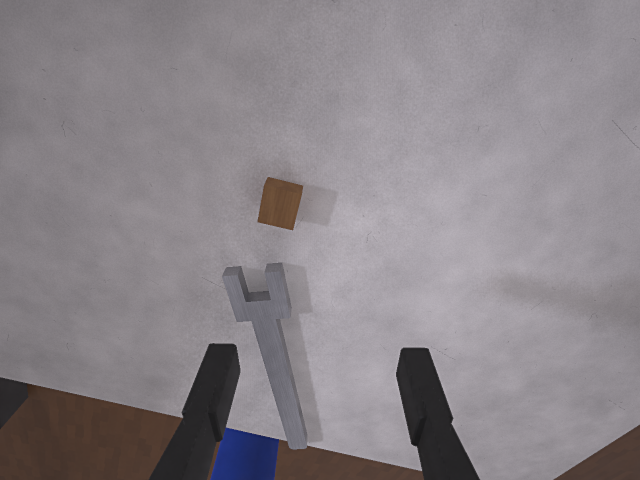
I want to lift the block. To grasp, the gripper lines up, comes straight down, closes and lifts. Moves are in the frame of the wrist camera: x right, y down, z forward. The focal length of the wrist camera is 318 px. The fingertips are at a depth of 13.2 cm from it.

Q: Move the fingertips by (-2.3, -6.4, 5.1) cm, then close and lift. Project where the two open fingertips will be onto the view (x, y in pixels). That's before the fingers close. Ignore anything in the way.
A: (221, 213) and (335, 215)

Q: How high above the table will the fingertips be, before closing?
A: 2.3 cm

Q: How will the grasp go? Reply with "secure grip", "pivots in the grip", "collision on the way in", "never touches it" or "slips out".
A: never touches it
